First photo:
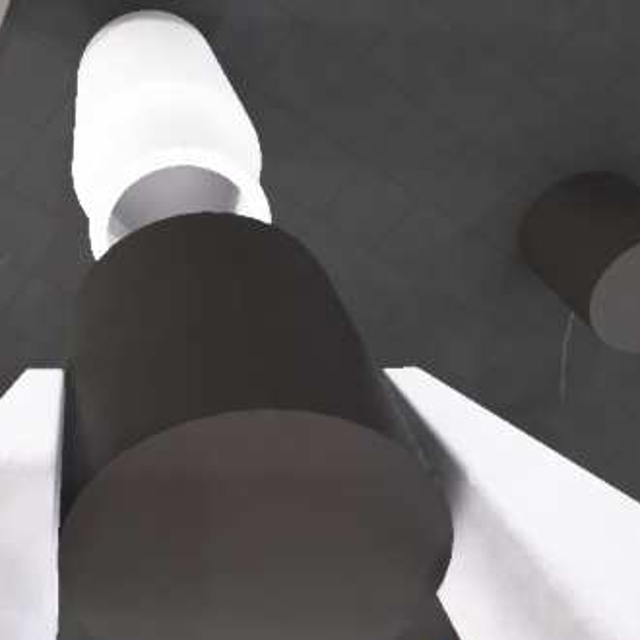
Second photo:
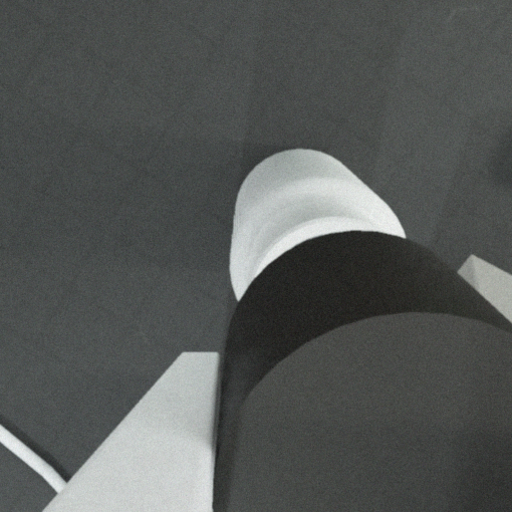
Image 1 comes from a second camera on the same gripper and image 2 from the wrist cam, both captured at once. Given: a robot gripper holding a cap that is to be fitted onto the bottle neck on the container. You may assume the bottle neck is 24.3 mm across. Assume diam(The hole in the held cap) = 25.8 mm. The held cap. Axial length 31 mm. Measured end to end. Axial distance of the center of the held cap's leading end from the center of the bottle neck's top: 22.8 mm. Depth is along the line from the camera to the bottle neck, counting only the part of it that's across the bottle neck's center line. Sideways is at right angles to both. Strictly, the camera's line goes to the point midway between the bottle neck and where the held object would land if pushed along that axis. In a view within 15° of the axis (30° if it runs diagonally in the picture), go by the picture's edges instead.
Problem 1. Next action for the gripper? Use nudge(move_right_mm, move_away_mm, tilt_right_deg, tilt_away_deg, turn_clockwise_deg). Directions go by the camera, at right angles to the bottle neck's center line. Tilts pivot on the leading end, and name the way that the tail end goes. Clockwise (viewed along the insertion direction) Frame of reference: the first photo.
nudge(0.1, -0.3, 0, 0, 0)
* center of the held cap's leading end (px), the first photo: x=201, y=330
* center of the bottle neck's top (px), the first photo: x=180, y=233
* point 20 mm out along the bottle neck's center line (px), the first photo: x=198, y=314
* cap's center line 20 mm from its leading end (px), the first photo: x=229, y=460
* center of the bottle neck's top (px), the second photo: x=333, y=303
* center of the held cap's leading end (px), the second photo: x=355, y=357
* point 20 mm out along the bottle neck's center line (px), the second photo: x=352, y=352
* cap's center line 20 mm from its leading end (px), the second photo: x=386, y=438
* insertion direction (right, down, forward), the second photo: [0.02, -0.18, 0.98]
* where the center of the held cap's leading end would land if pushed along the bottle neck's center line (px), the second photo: x=333, y=300
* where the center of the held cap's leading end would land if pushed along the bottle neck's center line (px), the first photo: x=180, y=236
